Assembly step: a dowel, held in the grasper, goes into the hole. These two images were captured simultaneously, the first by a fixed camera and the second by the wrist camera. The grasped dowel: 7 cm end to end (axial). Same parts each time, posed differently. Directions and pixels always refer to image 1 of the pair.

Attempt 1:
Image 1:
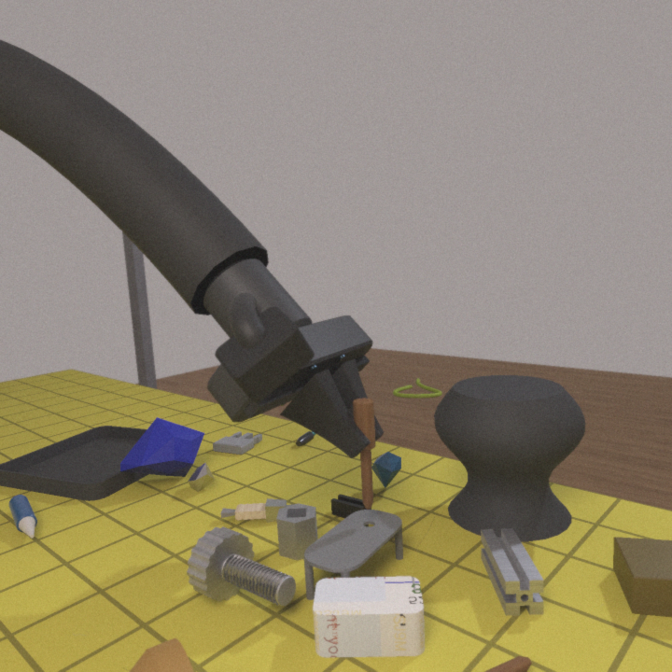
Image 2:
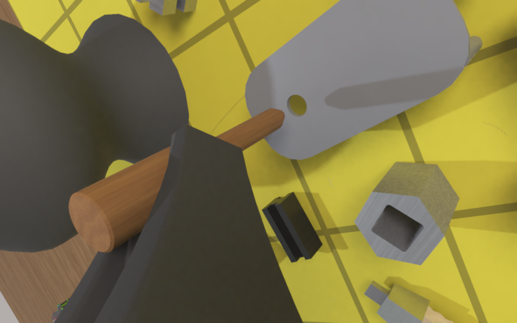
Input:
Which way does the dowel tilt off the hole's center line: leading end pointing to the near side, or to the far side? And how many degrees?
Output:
0°
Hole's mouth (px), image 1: (369,524)

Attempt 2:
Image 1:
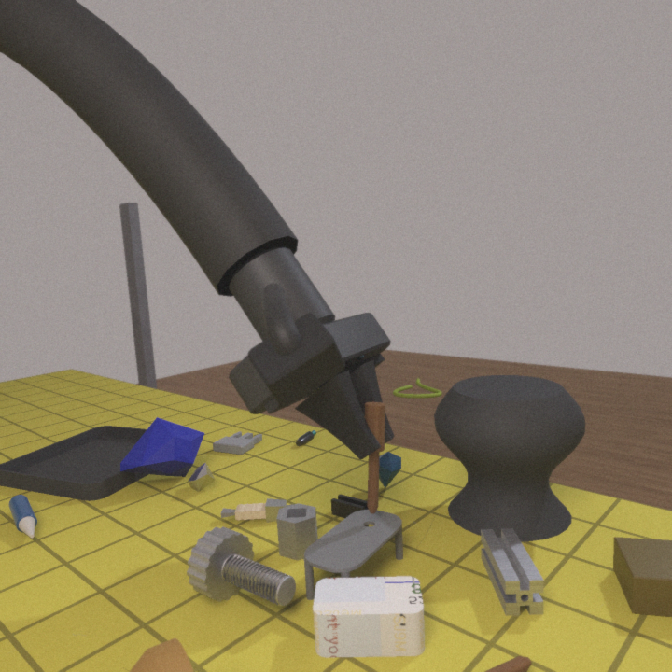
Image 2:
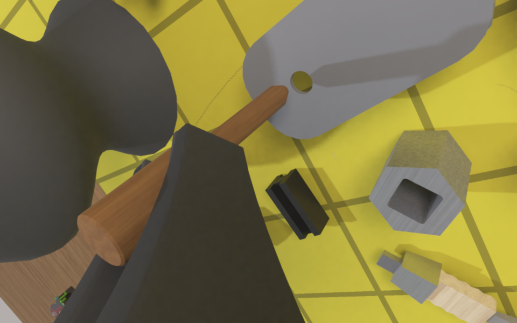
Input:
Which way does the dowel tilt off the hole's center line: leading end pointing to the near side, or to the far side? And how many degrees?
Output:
Near side, 6°
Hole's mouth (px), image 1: (369,524)

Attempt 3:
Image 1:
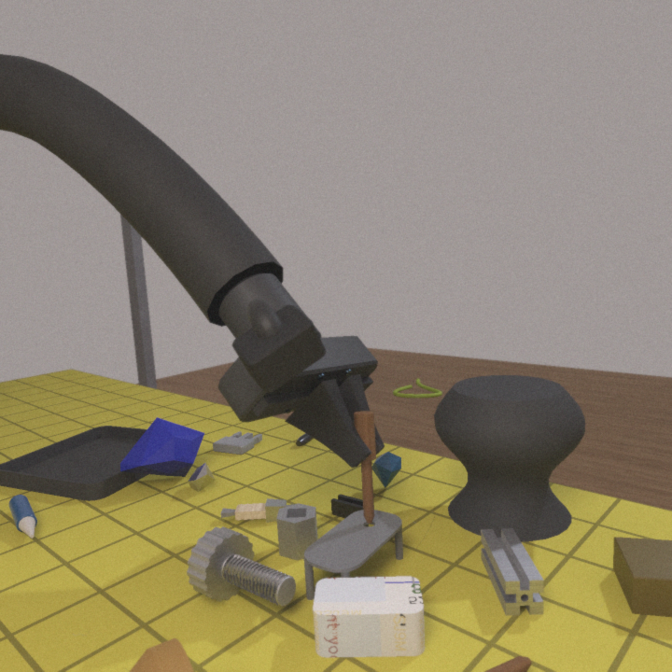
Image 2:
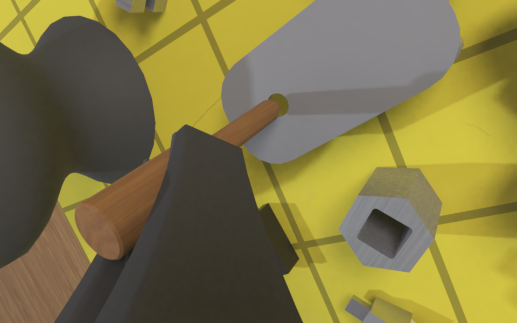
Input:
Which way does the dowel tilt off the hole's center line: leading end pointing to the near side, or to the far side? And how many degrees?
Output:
Near side, 9°
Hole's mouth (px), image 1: (369,524)

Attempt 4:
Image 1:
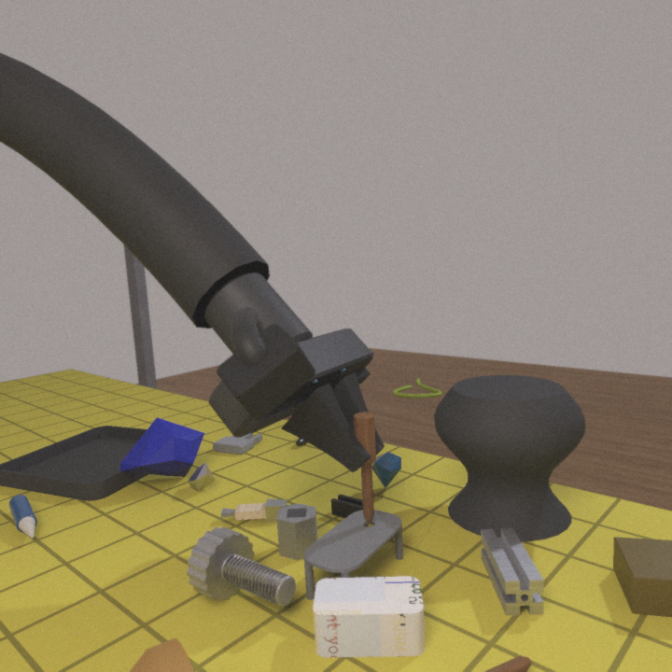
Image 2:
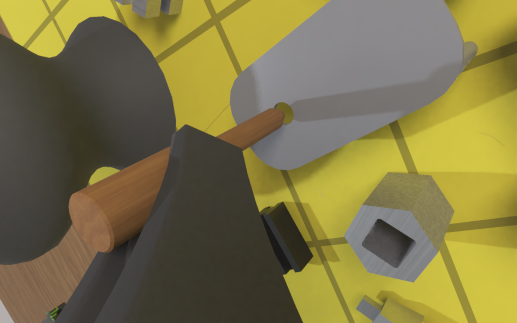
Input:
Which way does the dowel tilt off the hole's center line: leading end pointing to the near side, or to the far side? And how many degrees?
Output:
0°
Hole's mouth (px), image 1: (369,524)
